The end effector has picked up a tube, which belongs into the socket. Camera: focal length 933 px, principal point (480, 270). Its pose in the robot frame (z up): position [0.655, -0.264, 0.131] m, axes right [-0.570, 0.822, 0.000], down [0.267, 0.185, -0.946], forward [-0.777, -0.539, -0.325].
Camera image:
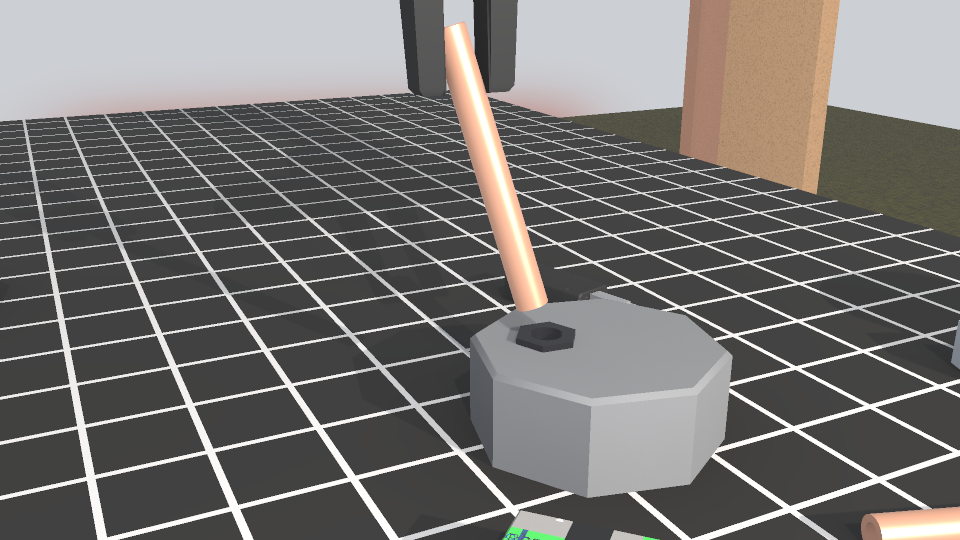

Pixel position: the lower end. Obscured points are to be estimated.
(532, 305)
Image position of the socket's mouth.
(546, 333)
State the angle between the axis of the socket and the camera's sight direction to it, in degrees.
67 degrees
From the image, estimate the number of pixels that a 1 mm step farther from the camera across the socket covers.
1.4
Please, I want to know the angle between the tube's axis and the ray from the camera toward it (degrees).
74 degrees
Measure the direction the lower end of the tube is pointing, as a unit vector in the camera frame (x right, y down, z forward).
[0.29, 0.93, 0.22]
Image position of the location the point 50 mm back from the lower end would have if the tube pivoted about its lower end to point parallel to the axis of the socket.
(535, 125)
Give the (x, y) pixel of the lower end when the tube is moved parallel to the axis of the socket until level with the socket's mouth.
(531, 333)
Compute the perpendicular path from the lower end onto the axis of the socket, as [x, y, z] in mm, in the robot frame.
[-2.3, 3.4, 0.0]
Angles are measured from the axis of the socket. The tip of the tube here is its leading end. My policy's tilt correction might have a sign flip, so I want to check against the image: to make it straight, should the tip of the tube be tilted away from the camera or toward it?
The tip should be tilted away from the camera.
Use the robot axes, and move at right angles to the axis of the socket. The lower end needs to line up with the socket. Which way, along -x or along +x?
-x
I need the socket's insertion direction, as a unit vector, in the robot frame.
[0.00, 0.00, -1.00]
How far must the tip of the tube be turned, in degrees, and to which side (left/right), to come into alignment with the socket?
17 degrees, left
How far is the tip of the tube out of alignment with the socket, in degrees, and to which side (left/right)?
17 degrees, right
